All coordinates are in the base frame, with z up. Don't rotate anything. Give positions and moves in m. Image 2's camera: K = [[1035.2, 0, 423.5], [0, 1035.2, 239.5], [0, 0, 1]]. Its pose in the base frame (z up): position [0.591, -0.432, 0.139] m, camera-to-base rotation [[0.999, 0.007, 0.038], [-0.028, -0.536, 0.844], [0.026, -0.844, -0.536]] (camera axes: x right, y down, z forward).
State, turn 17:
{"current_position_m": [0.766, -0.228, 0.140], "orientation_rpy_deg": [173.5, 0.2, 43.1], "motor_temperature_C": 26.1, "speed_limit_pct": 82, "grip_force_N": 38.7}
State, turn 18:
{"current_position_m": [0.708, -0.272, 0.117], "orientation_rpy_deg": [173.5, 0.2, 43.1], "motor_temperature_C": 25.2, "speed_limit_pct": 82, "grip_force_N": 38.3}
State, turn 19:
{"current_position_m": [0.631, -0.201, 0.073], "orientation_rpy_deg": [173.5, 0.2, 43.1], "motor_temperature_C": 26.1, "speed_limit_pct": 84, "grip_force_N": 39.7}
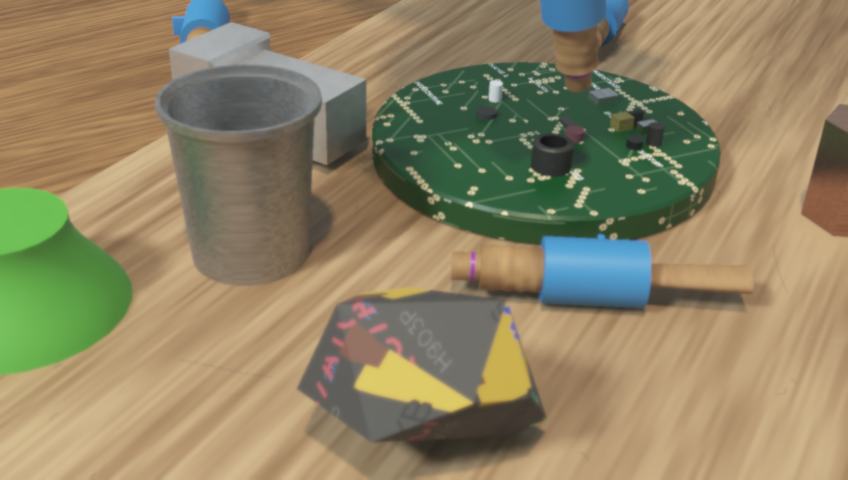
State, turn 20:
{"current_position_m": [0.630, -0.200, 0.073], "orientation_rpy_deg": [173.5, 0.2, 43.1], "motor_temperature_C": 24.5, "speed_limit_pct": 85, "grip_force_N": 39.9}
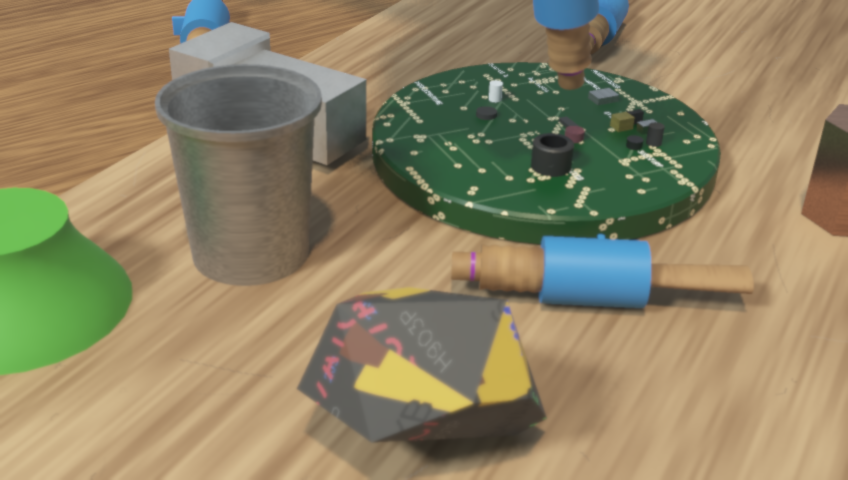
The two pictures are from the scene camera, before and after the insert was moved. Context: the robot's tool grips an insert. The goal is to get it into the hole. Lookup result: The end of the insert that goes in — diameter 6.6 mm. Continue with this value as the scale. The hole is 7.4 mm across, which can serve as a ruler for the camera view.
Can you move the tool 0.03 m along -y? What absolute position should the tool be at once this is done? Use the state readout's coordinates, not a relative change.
[0.630, -0.230, 0.073]

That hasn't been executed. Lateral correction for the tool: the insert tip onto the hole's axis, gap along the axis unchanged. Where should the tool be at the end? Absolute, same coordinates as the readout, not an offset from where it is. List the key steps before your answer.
Now at [0.630, -0.200, 0.073]
Move by [-0.002, 0.003, 0.000]
x: 0.630 - 0.002 = 0.628
y: -0.200 + 0.003 = -0.197
z: 0.073 + 0.000 = 0.073
=> [0.628, -0.197, 0.073]

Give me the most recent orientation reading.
[173.5, 0.2, 43.1]
